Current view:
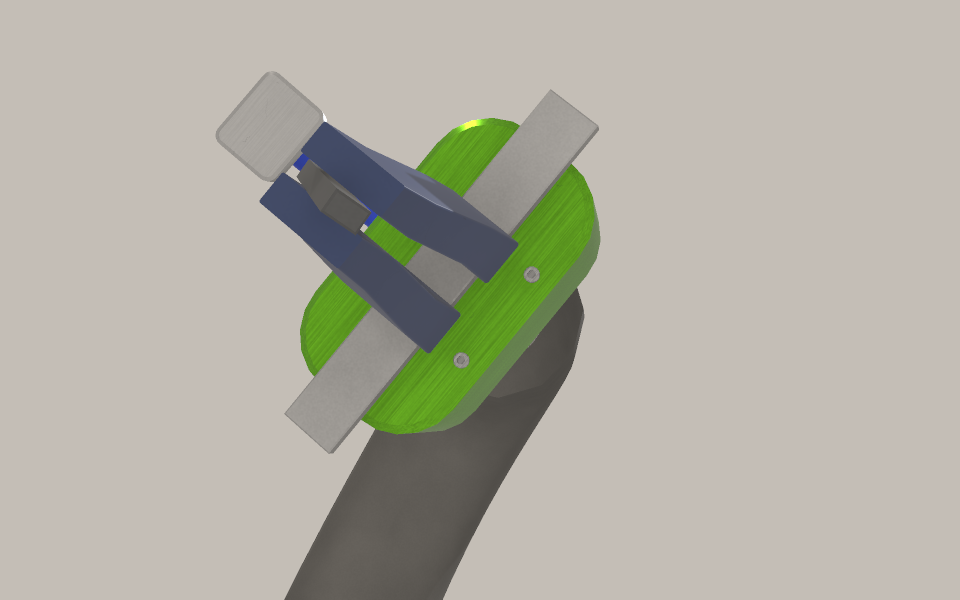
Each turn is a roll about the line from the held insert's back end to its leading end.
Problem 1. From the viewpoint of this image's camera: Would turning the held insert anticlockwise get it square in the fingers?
no
